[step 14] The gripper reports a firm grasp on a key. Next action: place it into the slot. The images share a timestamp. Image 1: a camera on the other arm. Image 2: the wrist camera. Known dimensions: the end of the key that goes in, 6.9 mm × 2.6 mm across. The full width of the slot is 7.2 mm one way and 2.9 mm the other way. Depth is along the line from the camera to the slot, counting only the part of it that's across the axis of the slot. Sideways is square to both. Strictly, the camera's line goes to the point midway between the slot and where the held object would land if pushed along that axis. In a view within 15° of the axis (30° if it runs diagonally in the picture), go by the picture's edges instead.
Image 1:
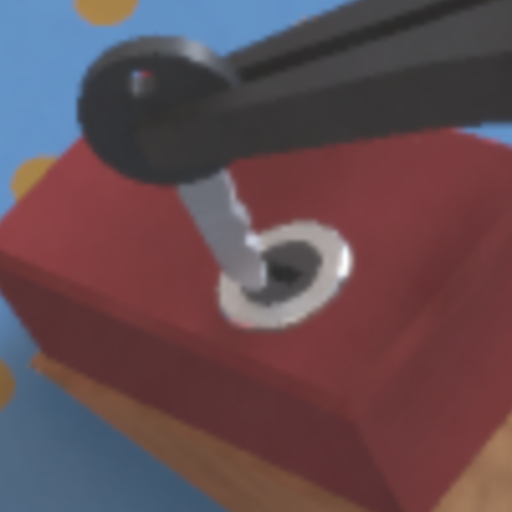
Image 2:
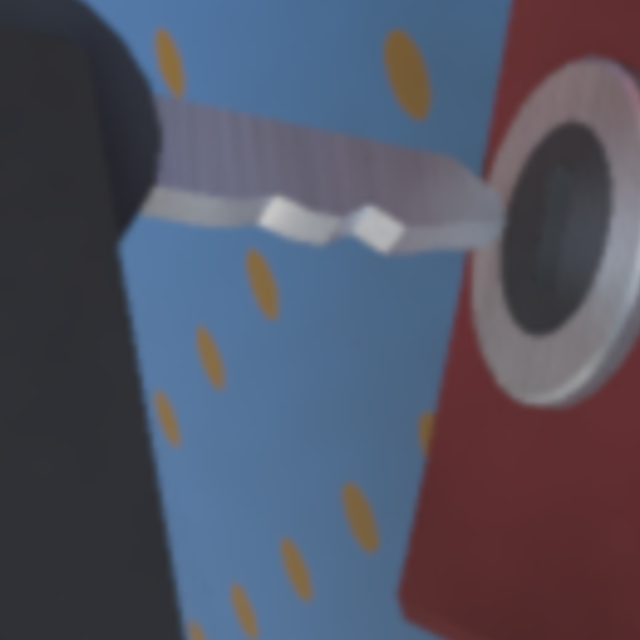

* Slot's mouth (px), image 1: (280, 273)
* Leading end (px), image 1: (259, 282)
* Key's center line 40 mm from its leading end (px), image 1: (142, 74)
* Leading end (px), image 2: (493, 222)
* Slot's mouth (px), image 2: (554, 228)
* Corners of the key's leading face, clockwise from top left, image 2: (500, 195), (506, 223), (485, 248), (480, 221)
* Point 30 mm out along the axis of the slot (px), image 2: (72, 132)
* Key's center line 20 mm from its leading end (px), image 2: (184, 161)
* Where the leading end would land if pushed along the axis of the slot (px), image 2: (522, 228)
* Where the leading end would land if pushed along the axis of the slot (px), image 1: (265, 291)

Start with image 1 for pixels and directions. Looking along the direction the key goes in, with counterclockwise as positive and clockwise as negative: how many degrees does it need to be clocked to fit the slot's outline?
-40°

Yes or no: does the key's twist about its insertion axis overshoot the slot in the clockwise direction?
No

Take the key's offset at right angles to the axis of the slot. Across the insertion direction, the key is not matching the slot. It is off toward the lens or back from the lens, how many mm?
Toward the lens, 2.0 mm.

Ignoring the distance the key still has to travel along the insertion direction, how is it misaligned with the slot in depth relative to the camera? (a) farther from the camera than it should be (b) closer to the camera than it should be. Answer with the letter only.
b

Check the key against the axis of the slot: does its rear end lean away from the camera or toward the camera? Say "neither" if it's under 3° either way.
neither
